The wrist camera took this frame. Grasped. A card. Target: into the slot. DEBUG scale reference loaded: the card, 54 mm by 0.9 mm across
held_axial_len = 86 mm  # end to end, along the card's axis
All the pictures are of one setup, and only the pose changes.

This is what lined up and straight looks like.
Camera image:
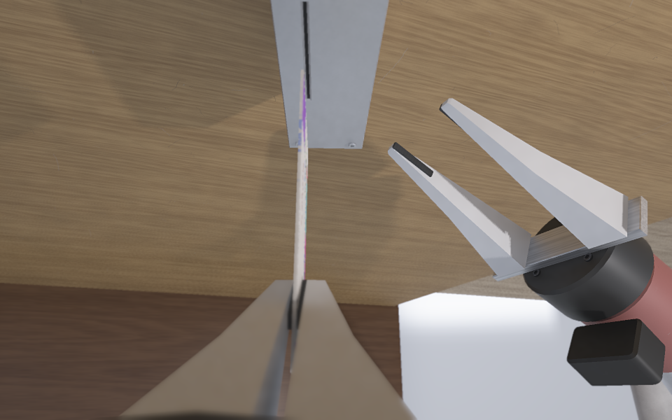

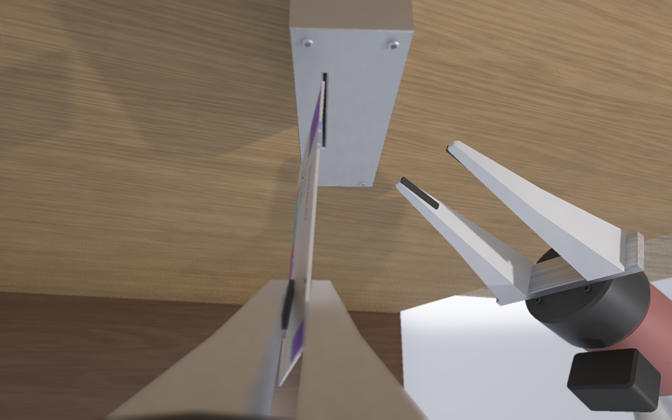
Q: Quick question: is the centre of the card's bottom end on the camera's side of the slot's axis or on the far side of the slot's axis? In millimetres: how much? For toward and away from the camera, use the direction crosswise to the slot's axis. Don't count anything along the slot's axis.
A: Camera's side, 7.3 mm

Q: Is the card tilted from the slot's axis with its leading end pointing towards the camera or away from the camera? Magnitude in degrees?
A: Away, 10.1 deg

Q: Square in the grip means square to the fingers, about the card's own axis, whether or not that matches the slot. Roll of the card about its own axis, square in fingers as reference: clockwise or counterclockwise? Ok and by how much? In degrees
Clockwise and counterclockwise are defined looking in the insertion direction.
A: Clockwise, 10.2 deg

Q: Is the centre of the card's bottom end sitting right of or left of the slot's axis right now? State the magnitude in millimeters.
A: Left, 5.3 mm

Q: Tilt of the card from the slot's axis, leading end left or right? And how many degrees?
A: Right, 2.6 deg

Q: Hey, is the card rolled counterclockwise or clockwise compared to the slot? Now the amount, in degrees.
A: Clockwise, 10.0 deg
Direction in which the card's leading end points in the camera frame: [0.04, -0.86, 0.51]

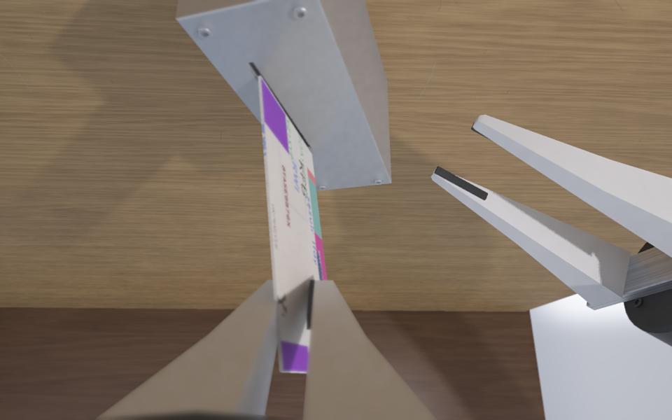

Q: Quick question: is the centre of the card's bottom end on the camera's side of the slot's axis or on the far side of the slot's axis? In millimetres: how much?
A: Far side, 4.5 mm

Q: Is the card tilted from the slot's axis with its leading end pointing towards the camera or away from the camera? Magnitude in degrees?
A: Away, 2.4 deg

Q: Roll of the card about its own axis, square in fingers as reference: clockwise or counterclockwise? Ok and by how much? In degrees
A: Counterclockwise, 16.0 deg

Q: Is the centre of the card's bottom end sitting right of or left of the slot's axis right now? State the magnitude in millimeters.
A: Right, 2.0 mm

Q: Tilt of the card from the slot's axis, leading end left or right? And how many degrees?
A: Left, 6.9 deg

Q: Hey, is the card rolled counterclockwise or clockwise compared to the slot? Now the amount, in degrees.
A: Clockwise, 1.2 deg
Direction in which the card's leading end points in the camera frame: [-0.12, -0.92, 0.38]

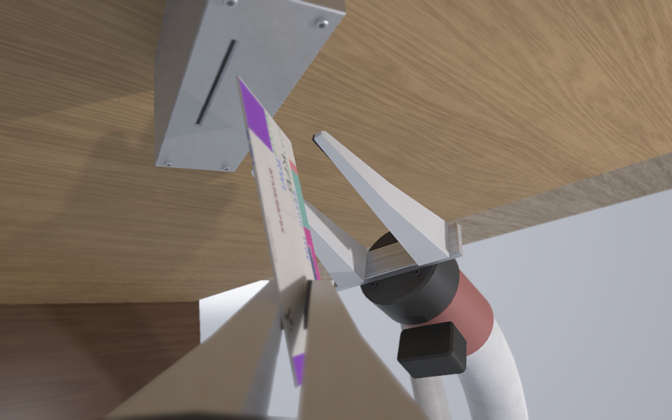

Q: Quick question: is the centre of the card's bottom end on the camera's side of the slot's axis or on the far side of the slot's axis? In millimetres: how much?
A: Camera's side, 3.1 mm

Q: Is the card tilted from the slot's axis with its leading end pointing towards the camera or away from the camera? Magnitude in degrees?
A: Towards, 1.2 deg

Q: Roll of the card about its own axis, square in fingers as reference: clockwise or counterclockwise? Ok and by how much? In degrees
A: Counterclockwise, 12.8 deg

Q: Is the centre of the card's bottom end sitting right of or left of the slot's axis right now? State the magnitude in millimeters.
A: Right, 17.8 mm

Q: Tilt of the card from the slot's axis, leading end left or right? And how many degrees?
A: Left, 6.3 deg

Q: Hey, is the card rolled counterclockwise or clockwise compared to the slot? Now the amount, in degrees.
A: Counterclockwise, 38.4 deg
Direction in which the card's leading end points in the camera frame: [-0.22, -0.94, 0.25]

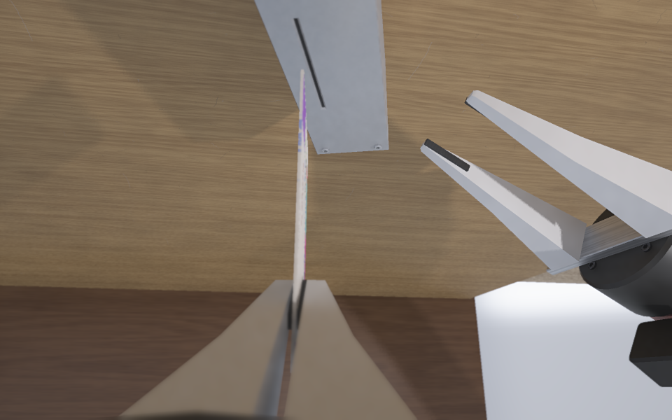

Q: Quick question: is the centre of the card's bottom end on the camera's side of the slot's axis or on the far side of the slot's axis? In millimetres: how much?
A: Camera's side, 4.9 mm

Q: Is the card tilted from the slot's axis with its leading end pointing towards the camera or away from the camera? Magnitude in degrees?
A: Away, 0.8 deg

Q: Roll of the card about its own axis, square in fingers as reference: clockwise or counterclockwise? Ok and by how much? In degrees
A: 0.0 deg

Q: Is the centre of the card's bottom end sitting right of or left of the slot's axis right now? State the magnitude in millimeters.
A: Left, 1.9 mm

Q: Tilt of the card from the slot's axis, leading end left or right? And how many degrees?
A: Right, 0.1 deg

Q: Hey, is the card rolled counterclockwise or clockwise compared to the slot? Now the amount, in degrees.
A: Clockwise, 10.2 deg
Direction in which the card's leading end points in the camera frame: [0.00, -0.94, 0.35]

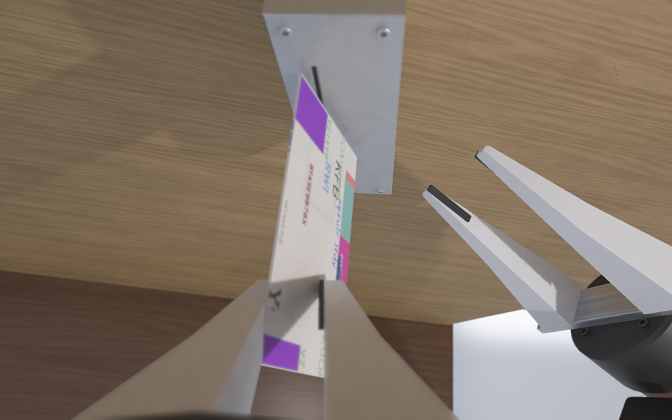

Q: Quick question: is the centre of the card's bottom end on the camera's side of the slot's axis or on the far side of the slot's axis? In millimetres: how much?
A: Camera's side, 0.5 mm

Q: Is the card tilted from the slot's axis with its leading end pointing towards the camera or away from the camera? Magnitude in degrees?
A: Away, 1.9 deg

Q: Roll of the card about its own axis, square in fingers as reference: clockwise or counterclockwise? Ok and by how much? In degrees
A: Counterclockwise, 22.7 deg

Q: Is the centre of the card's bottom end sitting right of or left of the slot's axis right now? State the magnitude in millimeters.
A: Right, 3.6 mm

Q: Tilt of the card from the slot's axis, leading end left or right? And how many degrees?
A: Right, 0.4 deg

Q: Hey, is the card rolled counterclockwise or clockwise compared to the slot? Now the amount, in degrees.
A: Counterclockwise, 16.3 deg
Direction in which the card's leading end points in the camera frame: [0.09, -0.92, 0.38]
